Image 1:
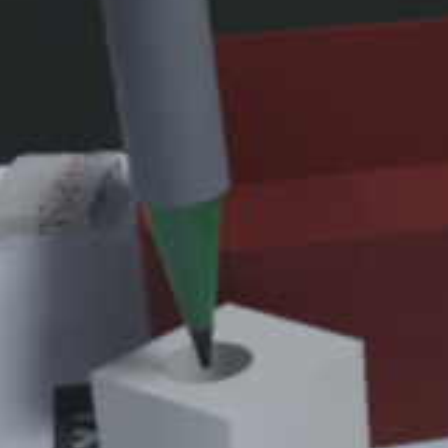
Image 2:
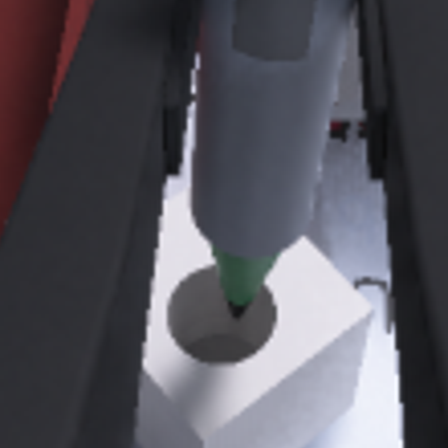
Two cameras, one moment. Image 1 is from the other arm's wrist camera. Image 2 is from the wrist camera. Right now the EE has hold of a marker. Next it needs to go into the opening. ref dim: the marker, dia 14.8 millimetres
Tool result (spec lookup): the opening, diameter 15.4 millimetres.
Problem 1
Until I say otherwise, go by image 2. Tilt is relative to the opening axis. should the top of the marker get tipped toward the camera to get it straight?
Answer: no
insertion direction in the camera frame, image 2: [-0.04, 0.62, 0.78]
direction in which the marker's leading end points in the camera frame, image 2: [-0.08, 0.59, 0.80]
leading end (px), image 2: [237, 314]
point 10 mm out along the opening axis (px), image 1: [200, 306]
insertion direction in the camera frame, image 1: [0.02, 0.93, 0.36]
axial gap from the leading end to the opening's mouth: 0.2 mm
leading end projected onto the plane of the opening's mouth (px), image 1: [206, 368]
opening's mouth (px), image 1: [205, 362]
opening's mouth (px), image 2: [221, 313]
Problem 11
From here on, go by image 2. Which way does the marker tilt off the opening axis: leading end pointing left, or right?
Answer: left
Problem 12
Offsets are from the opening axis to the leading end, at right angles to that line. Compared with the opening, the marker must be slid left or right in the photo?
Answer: Left
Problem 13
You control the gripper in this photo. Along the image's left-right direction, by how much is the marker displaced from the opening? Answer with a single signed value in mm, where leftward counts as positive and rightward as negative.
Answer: -2.2 mm
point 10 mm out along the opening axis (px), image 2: [222, 279]
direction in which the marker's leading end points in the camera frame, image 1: [0.04, 0.91, 0.40]
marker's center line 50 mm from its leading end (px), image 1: [164, 73]
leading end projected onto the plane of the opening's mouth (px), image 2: [237, 315]
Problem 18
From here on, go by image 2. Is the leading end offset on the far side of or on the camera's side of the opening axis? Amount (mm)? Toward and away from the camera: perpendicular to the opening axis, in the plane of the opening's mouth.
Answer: camera's side, 0.2 mm
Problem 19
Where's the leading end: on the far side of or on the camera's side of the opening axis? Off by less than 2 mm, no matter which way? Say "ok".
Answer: ok
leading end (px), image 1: [206, 367]
